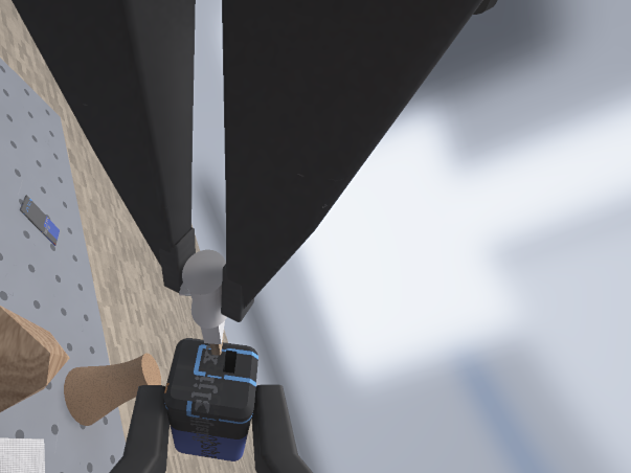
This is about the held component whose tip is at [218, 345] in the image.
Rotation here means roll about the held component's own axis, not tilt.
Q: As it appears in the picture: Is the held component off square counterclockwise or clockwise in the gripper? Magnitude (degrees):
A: 23.2 deg counterclockwise

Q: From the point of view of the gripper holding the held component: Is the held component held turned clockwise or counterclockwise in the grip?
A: counterclockwise
